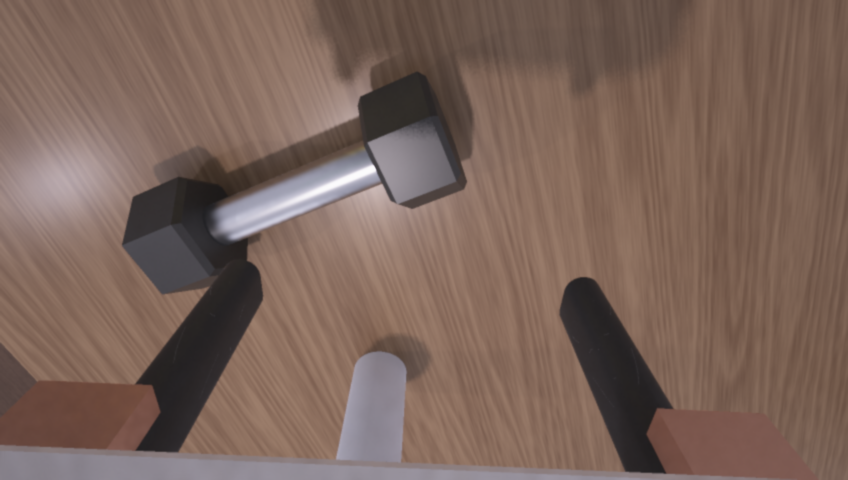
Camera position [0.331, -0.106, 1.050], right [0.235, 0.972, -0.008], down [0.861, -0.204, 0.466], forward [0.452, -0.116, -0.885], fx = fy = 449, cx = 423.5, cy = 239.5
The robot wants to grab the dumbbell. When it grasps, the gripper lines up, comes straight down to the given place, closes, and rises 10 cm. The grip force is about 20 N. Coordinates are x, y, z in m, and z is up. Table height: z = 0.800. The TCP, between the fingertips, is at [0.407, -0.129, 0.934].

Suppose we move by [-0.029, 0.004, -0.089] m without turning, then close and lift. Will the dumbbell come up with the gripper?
No.
